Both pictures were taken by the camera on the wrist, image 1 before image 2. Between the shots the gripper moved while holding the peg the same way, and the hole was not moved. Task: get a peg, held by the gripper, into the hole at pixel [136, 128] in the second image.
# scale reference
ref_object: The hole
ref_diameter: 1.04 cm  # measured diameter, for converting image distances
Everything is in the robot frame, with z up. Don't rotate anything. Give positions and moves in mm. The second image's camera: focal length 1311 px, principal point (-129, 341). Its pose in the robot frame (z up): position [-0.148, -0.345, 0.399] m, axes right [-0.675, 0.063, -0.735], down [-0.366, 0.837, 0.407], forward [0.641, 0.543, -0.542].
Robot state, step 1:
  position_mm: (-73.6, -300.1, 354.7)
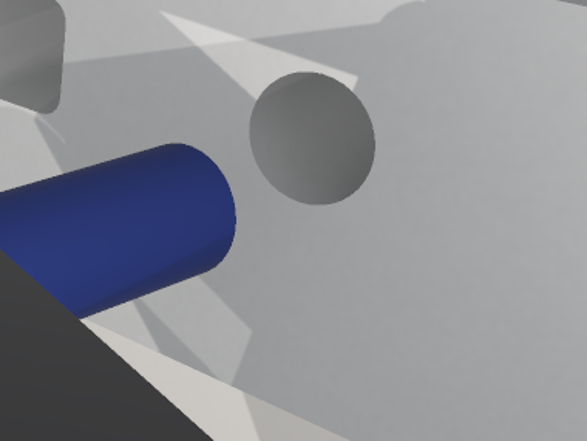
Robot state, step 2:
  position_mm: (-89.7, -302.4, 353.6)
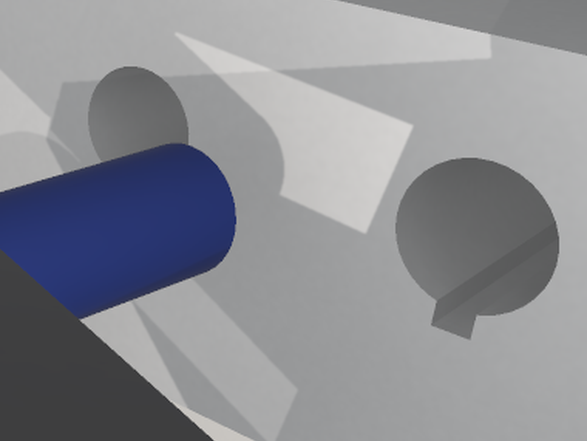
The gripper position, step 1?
(-73.6, -300.1, 354.7)

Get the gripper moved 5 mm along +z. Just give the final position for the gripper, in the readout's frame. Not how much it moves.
(-89.7, -302.4, 358.6)
